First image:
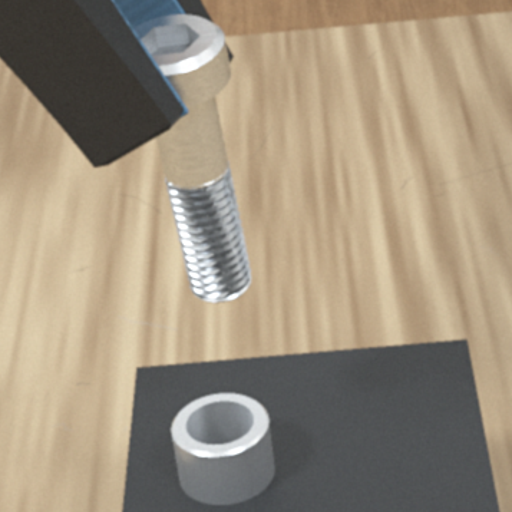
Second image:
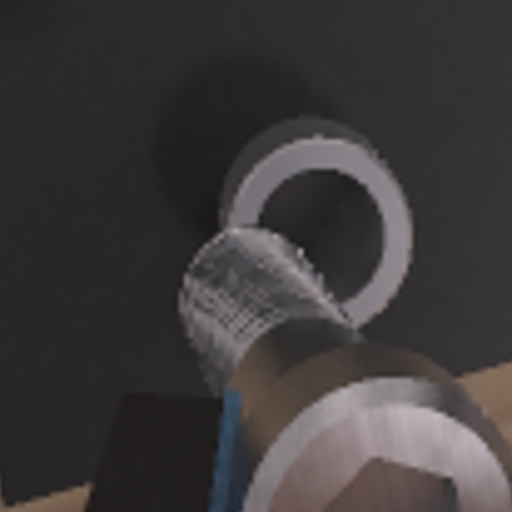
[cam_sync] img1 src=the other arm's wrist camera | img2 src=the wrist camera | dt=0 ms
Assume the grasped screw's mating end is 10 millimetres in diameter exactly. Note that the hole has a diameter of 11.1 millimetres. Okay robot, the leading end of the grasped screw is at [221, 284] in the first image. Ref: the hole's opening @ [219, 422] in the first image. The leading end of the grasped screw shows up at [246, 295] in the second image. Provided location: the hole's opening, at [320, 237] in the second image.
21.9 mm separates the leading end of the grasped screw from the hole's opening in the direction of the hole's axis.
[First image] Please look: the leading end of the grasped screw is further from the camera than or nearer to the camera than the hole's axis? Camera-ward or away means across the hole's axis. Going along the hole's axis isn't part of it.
Further
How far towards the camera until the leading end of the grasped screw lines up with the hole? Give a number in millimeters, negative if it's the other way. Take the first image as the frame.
7.0
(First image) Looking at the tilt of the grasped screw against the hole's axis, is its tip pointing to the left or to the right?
Right
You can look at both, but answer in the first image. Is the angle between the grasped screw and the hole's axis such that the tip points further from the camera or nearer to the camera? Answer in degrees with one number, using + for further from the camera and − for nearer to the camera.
5
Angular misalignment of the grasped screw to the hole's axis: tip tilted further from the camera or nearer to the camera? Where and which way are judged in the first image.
Further
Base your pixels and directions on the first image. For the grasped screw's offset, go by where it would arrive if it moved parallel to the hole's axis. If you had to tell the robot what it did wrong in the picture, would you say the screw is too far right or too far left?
I'd say it's too far right.
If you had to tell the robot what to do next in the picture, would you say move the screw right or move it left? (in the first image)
I'd say move it left.
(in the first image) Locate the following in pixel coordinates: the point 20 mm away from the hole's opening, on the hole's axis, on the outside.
[205, 322]
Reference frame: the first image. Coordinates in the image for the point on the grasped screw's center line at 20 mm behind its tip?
[199, 182]
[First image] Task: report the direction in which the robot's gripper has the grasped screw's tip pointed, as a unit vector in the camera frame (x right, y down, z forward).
[0.11, 0.77, 0.63]
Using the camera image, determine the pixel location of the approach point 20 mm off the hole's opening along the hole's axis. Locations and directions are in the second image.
[348, 298]
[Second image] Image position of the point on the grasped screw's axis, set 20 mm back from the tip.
[298, 386]
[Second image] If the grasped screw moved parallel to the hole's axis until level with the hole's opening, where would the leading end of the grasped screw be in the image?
[229, 228]
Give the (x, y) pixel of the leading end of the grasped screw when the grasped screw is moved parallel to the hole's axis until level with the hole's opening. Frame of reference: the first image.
[236, 393]
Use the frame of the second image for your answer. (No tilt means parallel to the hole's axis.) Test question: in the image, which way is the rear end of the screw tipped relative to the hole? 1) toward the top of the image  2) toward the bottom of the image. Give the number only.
2
